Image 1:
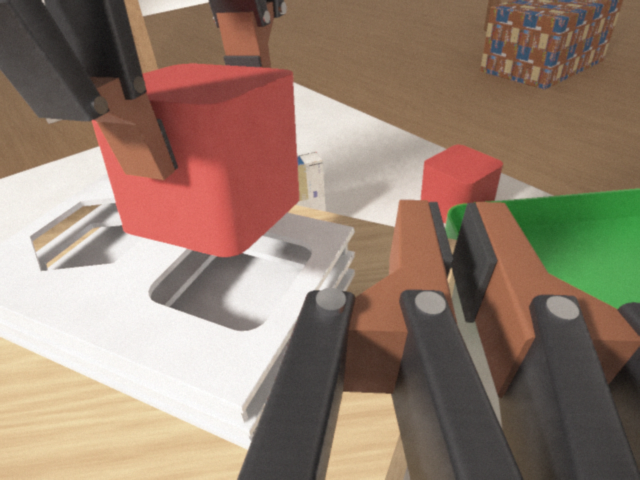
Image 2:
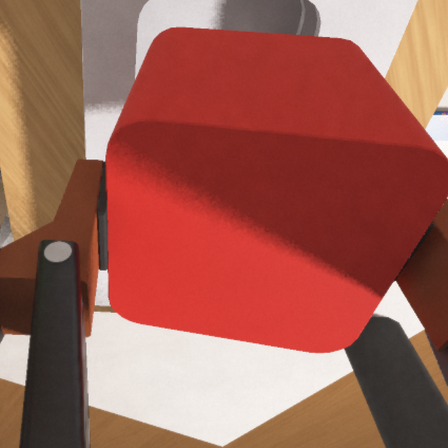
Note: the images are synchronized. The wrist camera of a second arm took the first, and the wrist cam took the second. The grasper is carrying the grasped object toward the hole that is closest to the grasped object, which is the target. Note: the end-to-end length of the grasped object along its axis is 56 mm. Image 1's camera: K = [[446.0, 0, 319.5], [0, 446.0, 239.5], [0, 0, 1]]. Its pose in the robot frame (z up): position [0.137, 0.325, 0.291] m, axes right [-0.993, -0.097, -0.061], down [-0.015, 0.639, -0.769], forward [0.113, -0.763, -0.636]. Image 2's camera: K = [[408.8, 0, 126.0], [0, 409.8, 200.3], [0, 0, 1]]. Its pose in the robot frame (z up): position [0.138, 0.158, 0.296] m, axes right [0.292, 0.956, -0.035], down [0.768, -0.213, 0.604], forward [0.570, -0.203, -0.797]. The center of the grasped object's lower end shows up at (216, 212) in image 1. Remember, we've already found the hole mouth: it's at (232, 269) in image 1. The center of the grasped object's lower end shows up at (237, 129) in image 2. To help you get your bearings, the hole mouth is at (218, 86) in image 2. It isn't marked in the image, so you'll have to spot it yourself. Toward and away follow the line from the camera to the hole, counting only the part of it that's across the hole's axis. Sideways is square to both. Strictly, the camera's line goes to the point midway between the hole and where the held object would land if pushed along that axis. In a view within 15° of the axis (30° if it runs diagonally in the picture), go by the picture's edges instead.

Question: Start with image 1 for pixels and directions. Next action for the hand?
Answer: Swing the grasped object's back end 5 degrees left and 7 degrees towards the camera, pivoting on its leading end. Then guide it straight in.
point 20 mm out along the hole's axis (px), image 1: (225, 238)
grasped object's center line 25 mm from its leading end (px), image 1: (207, 158)
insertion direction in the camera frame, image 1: [0.06, 0.77, 0.64]
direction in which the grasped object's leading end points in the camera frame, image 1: [0.02, 0.86, 0.52]
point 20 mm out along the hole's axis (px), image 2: (226, 108)
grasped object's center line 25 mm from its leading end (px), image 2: (240, 174)
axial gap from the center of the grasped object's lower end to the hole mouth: 35.7 mm
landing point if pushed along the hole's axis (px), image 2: (220, 86)
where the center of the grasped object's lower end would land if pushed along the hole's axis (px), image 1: (231, 270)
